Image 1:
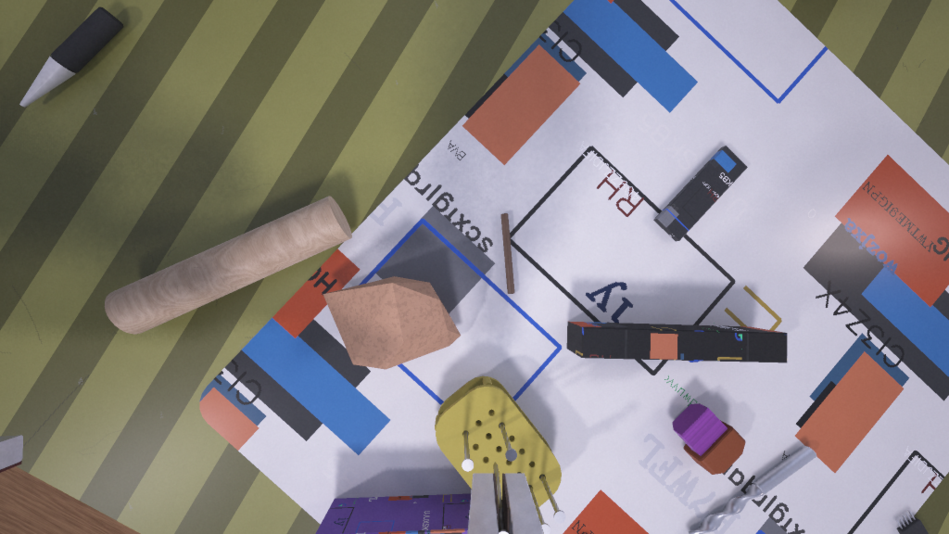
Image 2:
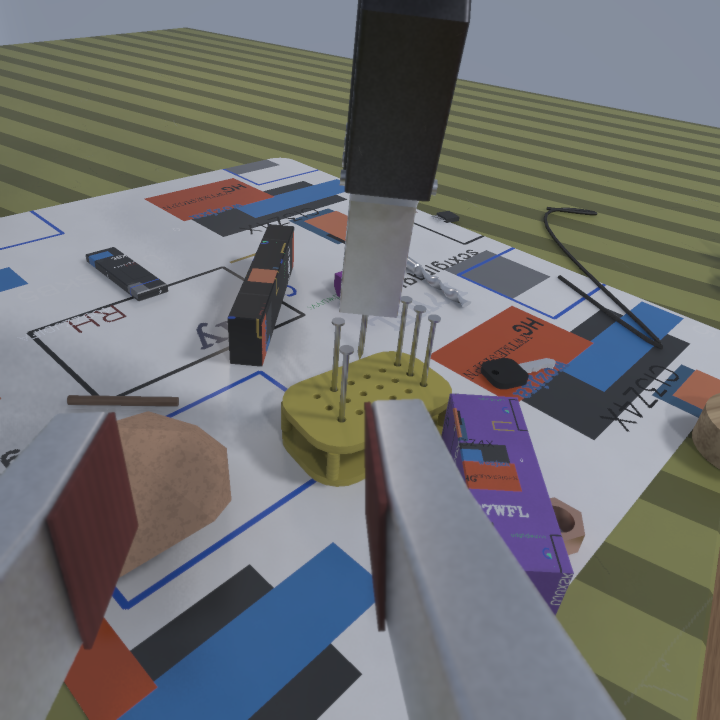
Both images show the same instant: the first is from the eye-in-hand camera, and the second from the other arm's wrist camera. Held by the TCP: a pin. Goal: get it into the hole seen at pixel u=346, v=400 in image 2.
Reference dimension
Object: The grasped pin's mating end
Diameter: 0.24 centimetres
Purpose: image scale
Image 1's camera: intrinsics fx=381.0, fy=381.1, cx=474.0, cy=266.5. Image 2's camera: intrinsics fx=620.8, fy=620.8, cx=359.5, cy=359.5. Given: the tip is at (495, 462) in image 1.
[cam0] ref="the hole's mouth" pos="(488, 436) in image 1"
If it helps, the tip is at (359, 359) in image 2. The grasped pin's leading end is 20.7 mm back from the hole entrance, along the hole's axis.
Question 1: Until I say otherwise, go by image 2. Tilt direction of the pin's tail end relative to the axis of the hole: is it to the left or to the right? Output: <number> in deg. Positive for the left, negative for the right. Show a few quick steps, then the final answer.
Tip at (359, 359)
10 mm back along its center line: (362, 339)
If it were straight, that would be at (361, 338)
The difference has a component of 0.7 px to the right
At about 2.52 px/mm, that's 0.7 / 2.52 = 0.3 mm
Its tail end leans asin(0.3 / 10) = 2° that way, so its tip points to the left
Final answer: -2

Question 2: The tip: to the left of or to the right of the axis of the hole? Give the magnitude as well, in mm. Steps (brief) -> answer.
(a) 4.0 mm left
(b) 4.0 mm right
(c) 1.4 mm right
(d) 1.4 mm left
Tip at (359, 359), hole at (346, 400)
Gap along the axis ≈ 20.7 mm
Pushed straight in, it lands at (355, 399)
Its miss has a component of 9.5 px to the right
Scale that way ≈ 2.36 px/mm
Offset = 9.5 / 2.36 = 4.0 mm
Final answer: b
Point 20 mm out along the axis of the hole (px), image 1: (492, 453)
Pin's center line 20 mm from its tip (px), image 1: (497, 485)
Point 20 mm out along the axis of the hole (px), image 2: (349, 361)
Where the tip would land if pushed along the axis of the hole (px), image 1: (491, 443)
